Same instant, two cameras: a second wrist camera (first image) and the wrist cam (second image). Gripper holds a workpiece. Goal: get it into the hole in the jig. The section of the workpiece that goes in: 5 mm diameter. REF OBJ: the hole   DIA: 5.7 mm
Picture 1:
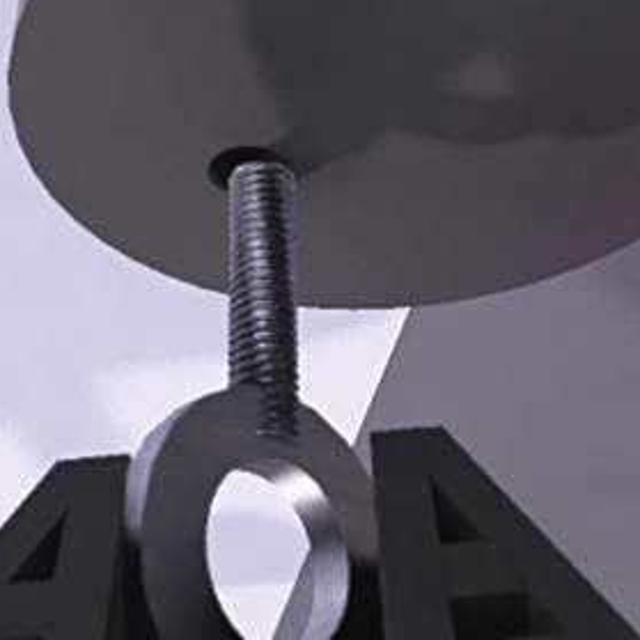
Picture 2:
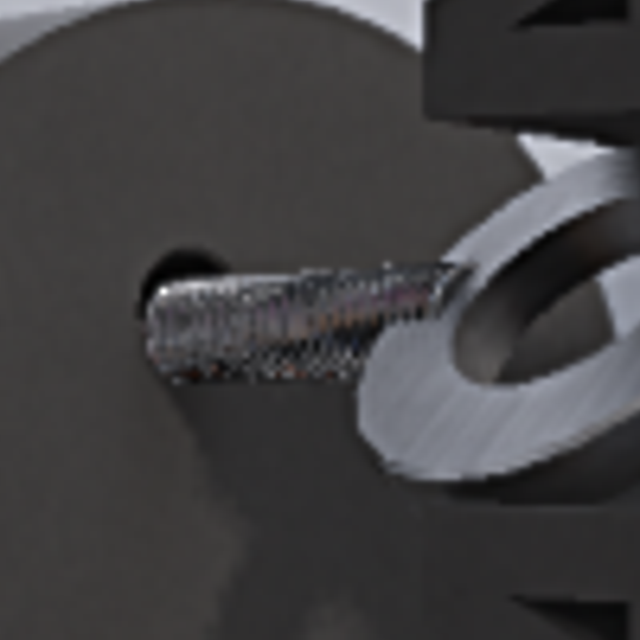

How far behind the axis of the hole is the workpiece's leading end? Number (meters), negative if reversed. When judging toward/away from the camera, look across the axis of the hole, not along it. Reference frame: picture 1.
0.0005
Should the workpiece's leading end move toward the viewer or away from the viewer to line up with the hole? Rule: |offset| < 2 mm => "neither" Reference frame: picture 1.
neither
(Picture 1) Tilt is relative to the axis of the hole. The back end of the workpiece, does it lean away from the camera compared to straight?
Yes
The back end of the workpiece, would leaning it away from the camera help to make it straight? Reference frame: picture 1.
No
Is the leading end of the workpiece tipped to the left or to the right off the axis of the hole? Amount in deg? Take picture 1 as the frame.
right, 1°
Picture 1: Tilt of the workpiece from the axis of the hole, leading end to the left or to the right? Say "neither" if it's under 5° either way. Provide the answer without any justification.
neither
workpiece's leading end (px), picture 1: (262, 177)
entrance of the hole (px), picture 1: (248, 170)
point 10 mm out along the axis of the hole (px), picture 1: (250, 286)
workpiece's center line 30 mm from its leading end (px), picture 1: (264, 597)
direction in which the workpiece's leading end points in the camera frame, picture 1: [-0.05, -0.80, 0.60]
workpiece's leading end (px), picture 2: (184, 331)
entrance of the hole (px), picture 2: (191, 311)
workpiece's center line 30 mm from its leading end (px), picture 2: (631, 313)
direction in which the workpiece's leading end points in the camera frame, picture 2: [-0.73, 0.03, 0.69]
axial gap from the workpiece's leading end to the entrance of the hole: 0.0003 m
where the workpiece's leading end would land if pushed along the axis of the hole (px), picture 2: (181, 331)
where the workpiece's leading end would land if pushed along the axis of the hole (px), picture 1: (262, 174)
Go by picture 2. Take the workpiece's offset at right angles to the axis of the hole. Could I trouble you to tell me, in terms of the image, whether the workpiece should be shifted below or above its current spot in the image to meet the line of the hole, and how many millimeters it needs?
Above, 1.0 mm
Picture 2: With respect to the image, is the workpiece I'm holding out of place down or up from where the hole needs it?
down
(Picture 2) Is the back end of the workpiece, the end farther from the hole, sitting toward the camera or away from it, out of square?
Toward the camera
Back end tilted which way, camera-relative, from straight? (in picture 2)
Toward the camera.
